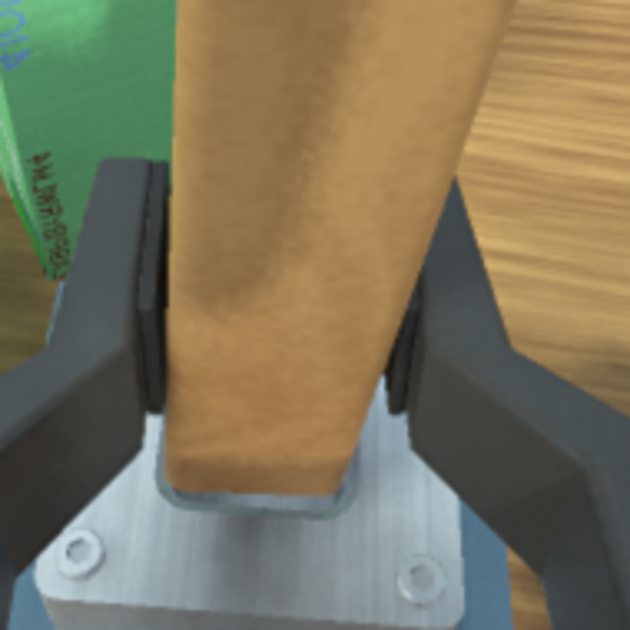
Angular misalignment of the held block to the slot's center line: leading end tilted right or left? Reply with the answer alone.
Left
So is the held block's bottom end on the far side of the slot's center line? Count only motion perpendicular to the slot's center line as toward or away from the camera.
No
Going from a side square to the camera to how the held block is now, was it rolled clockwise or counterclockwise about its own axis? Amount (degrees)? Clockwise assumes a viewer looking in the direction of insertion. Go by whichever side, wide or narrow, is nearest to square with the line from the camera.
Counterclockwise, 9 degrees
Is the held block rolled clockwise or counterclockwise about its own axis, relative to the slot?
Counterclockwise
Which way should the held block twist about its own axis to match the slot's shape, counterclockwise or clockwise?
Clockwise
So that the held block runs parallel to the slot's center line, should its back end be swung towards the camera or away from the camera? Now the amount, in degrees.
Away, 1 degree
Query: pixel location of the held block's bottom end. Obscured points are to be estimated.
(254, 411)
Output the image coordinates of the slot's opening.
(260, 419)
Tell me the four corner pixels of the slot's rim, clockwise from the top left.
(186, 339), (346, 351), (343, 507), (165, 494)
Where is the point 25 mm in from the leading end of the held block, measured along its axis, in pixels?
(271, 313)
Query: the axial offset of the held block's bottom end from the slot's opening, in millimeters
11.0 mm
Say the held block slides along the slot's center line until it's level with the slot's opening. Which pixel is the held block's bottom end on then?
(253, 448)
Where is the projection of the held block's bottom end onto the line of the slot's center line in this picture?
(262, 381)
